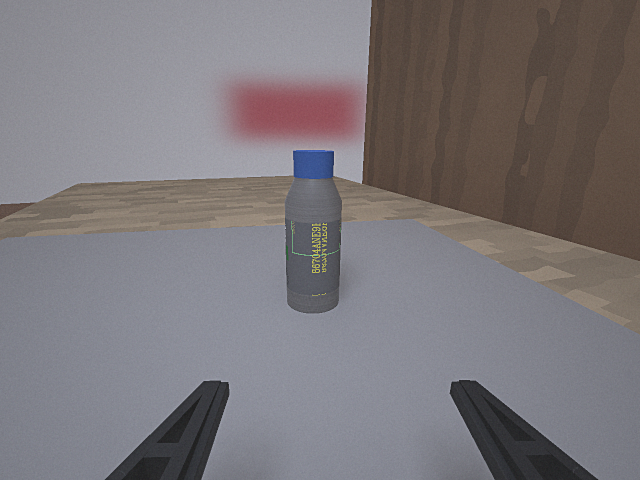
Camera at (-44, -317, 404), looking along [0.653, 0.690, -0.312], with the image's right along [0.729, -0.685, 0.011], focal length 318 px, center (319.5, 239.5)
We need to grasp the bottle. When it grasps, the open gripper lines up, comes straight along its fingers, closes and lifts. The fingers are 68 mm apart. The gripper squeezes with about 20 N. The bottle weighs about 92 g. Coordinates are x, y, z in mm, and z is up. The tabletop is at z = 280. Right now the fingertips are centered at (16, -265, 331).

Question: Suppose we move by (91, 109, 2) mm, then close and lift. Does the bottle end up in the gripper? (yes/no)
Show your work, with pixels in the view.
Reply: Open fingertips: (270, 238) and (363, 239)
Their height above the table: 52 mm
Way in: clear.
The fingers overlap it by 16 mm from their tips.
Width at the pads: 38 mm
Once gripped, the pads press on it about 15° from head-on.
Weight: about 92 g
Center of mass: (313, 239)
The pads can hold that.
Answer: yes

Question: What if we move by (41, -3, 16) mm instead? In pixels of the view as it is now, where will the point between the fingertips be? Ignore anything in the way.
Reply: (424, 298)

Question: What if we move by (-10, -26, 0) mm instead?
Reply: (394, 471)
